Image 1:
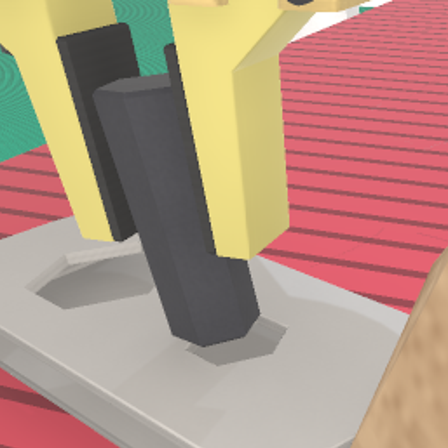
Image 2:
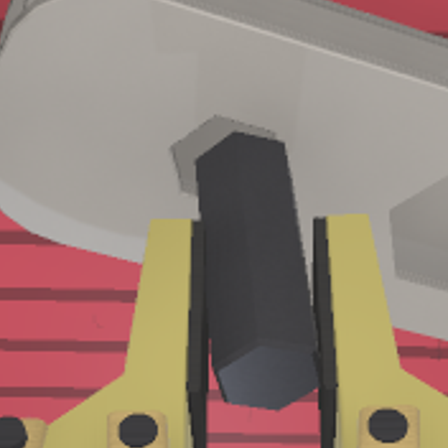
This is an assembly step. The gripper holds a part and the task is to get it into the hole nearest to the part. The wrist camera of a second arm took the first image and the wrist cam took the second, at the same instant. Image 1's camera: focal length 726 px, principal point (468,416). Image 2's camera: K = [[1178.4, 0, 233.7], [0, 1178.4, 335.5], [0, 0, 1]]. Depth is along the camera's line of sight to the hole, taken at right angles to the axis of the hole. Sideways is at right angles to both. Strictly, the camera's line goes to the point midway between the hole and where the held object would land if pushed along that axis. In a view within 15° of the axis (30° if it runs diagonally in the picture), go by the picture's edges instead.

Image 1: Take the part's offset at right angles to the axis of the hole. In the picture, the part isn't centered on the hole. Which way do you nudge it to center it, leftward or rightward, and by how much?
Rightward, 2.9 mm
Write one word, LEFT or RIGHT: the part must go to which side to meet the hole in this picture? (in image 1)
RIGHT
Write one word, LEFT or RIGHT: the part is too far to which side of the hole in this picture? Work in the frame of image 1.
LEFT
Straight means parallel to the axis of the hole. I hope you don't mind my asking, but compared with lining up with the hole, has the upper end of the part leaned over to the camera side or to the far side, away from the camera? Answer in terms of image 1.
Far side
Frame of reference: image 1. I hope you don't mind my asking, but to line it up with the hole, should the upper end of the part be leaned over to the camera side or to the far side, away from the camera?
Camera side
